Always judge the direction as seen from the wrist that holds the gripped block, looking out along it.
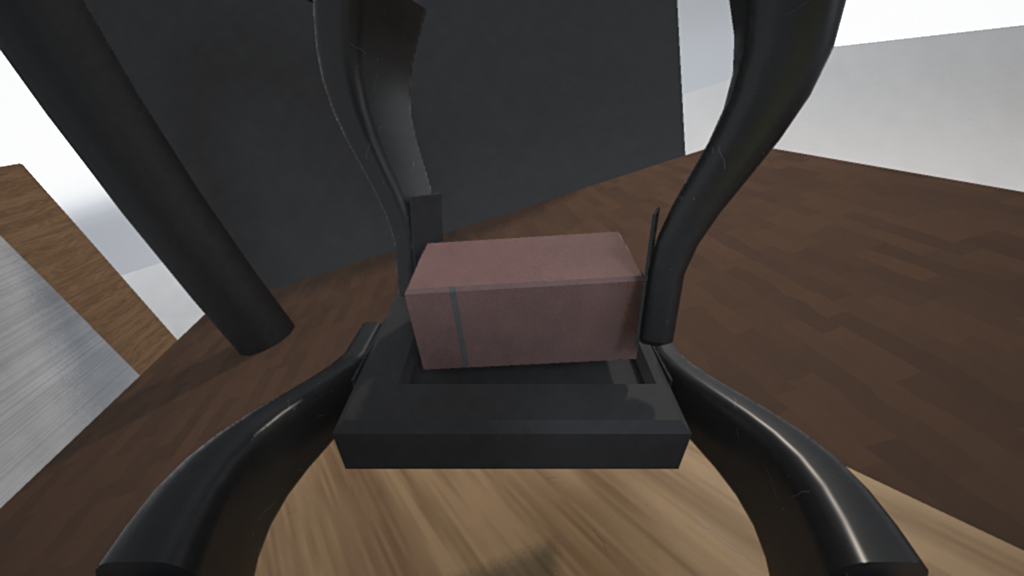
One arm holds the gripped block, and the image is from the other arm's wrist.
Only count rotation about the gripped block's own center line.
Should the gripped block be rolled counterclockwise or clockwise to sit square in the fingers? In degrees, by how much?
clockwise, 23°

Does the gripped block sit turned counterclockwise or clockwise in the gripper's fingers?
counterclockwise
